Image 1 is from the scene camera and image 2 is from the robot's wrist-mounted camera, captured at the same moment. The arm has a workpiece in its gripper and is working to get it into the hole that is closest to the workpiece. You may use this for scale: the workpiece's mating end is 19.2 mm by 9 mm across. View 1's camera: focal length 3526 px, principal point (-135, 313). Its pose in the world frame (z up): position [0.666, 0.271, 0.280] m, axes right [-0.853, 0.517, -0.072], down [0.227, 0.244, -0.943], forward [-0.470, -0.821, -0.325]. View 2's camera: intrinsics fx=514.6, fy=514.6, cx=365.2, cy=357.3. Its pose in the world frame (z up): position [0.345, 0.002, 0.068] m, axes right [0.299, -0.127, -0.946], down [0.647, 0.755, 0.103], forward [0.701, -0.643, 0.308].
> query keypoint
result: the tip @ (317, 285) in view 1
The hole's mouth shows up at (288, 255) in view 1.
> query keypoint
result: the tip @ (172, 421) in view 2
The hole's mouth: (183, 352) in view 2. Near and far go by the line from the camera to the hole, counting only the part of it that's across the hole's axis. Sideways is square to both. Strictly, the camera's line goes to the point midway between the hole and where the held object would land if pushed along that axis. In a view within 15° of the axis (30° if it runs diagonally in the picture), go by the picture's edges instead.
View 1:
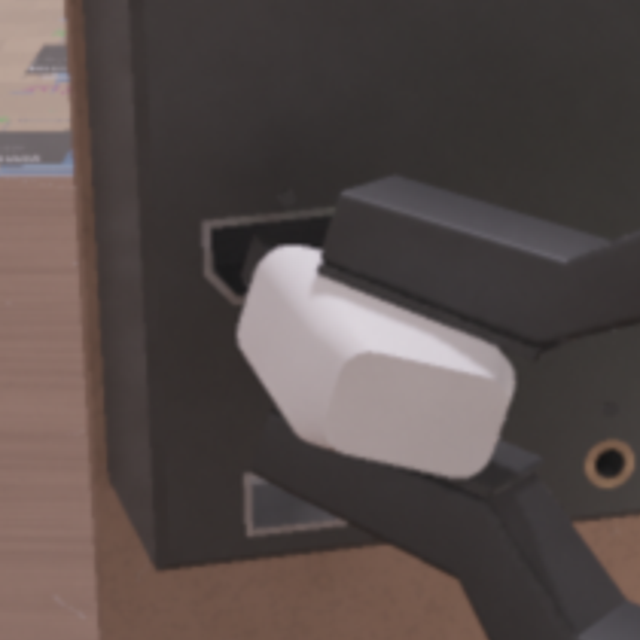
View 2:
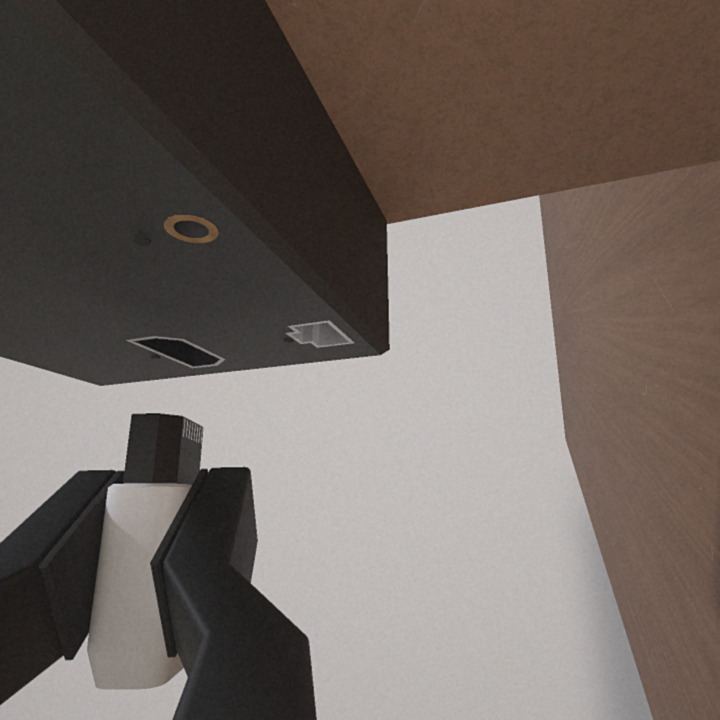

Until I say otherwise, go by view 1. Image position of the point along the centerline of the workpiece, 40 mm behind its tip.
(400, 394)
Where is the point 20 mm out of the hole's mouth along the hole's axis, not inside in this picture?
(327, 305)
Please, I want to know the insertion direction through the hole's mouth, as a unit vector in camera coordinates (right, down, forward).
[-0.12, -0.32, 0.94]
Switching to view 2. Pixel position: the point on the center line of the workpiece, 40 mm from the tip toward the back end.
(151, 632)
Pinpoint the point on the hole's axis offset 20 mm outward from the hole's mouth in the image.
(174, 444)
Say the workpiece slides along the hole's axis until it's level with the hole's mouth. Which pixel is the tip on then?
(179, 353)
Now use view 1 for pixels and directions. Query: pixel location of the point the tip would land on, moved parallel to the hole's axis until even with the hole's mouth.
(288, 248)
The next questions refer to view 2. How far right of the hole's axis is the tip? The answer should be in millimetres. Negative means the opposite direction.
-0.8
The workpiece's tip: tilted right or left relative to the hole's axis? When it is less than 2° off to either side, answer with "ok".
ok
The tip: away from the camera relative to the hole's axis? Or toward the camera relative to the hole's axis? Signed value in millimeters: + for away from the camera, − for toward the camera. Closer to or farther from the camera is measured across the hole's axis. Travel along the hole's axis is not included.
0.7
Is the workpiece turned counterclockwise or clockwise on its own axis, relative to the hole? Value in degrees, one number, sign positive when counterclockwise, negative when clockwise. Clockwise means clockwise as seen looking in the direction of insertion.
-19
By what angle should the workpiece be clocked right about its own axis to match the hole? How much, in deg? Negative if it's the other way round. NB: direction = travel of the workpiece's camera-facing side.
-19
